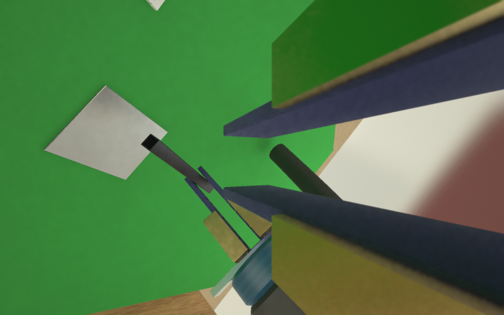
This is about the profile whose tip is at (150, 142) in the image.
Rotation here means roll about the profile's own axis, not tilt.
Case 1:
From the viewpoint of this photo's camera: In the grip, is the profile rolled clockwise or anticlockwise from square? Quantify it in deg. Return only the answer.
anticlockwise, 11°

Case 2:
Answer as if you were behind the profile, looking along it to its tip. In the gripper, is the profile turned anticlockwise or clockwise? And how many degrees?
clockwise, 11°

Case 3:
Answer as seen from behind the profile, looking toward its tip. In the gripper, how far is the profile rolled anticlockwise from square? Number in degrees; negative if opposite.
-11

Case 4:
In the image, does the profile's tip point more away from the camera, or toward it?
toward
